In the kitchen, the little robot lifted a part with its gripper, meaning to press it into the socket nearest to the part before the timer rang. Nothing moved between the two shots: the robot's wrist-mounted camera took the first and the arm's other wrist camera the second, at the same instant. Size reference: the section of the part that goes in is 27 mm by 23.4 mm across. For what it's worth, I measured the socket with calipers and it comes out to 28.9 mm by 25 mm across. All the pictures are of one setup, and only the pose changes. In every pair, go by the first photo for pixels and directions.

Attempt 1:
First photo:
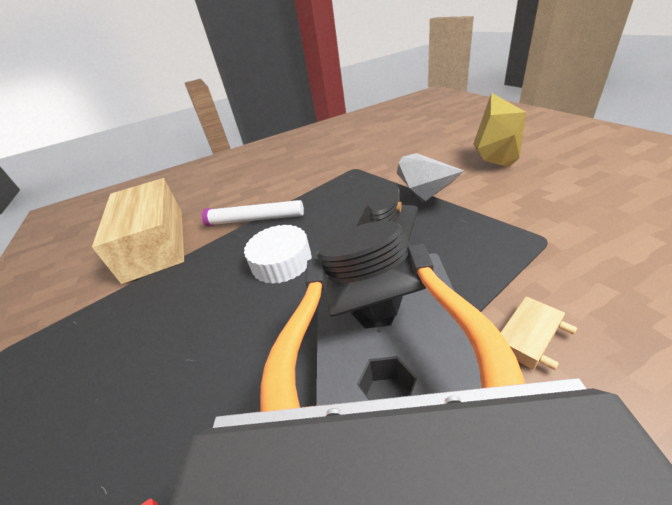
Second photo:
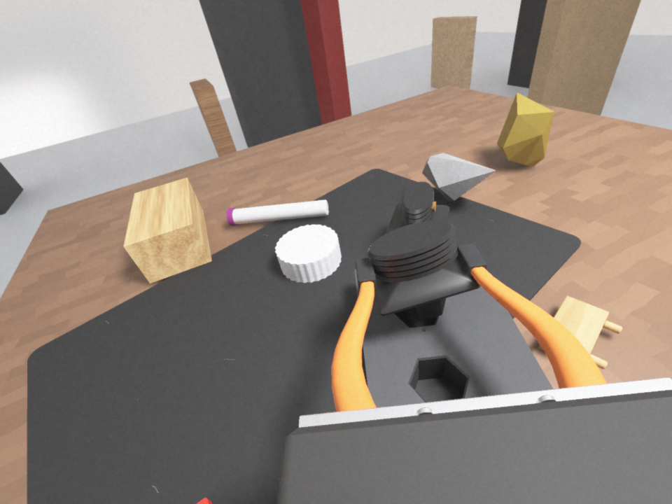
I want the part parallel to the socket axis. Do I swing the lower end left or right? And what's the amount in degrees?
Left, 10°
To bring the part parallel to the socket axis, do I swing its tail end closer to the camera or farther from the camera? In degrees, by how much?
Farther, 2°
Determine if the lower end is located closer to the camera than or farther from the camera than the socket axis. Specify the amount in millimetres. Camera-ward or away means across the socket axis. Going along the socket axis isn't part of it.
0 mm

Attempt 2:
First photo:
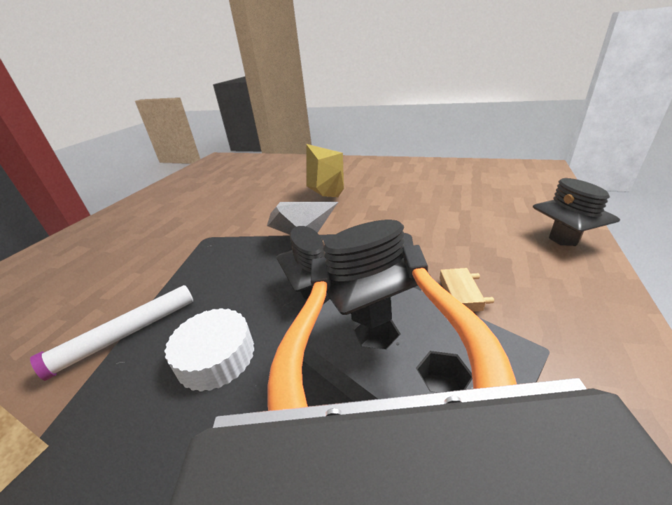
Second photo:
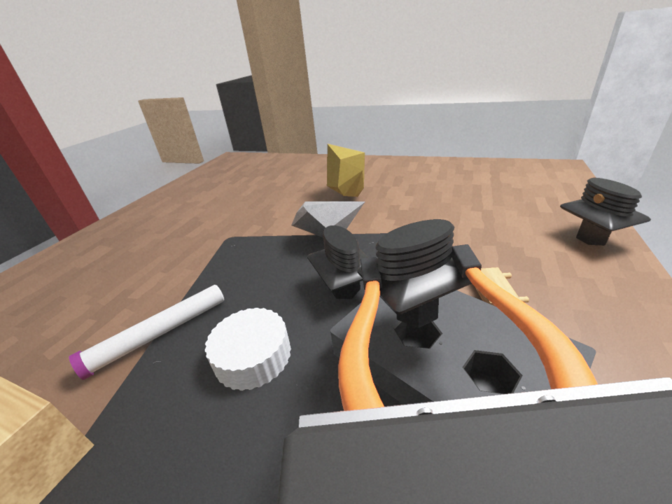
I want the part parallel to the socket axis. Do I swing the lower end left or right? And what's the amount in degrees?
Left, 3°
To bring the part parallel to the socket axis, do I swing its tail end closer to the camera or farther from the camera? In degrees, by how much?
Closer, 2°
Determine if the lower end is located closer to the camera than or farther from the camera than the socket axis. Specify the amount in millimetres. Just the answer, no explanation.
Closer, 4 mm
